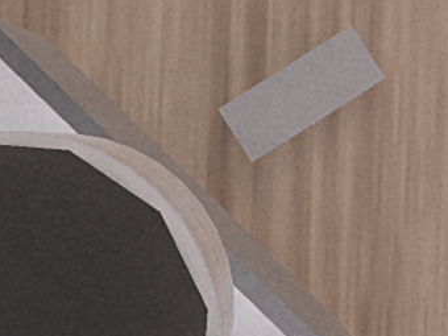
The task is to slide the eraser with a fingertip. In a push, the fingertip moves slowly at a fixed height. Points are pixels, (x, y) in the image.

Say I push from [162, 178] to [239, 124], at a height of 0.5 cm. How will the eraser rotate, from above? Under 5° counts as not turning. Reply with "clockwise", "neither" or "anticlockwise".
neither
